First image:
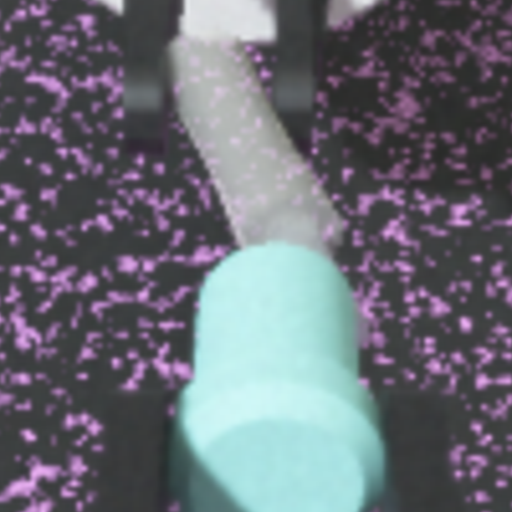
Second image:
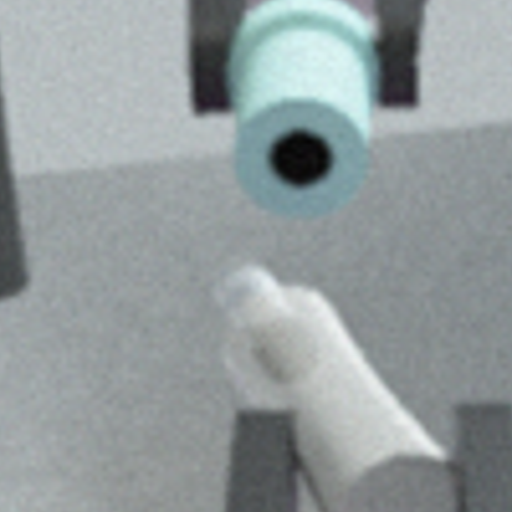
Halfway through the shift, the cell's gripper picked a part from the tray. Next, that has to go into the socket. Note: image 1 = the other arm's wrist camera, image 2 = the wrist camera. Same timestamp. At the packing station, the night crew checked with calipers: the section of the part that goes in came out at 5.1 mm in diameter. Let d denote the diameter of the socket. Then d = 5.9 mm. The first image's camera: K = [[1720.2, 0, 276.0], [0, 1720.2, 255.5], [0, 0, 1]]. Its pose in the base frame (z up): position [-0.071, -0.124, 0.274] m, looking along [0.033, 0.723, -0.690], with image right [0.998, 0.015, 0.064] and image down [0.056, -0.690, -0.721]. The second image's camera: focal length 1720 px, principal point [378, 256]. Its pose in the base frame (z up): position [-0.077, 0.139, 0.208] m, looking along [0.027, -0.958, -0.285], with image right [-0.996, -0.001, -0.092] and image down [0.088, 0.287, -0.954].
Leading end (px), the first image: [343, 337]
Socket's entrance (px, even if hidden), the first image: [276, 311]
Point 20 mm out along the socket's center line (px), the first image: [276, 198]
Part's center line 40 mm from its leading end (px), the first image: [221, 103]
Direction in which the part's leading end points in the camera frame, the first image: [0.30, 0.60, -0.74]
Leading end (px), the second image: [238, 280]
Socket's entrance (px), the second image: [300, 158]
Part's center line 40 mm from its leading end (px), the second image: [371, 471]
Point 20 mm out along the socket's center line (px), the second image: [296, 263]
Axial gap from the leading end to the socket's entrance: 8.6 mm
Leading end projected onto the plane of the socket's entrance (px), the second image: [242, 235]
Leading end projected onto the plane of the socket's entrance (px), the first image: [346, 391]

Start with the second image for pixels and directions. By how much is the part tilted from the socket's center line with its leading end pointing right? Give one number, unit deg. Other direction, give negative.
-16

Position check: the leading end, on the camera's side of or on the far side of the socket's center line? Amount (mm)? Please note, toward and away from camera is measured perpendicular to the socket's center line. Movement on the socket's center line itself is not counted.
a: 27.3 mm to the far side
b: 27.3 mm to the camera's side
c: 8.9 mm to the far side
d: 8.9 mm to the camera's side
c

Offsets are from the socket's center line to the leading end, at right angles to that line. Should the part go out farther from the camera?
No

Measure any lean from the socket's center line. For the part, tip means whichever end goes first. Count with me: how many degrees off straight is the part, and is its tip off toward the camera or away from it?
11 degrees, away from the camera.

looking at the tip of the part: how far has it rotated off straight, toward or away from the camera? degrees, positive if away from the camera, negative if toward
+11°
